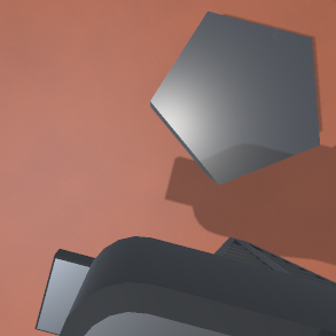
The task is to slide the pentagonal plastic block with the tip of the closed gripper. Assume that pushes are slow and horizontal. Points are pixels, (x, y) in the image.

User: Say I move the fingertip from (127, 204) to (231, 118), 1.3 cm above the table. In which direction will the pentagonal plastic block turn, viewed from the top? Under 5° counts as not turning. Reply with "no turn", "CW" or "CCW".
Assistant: CCW
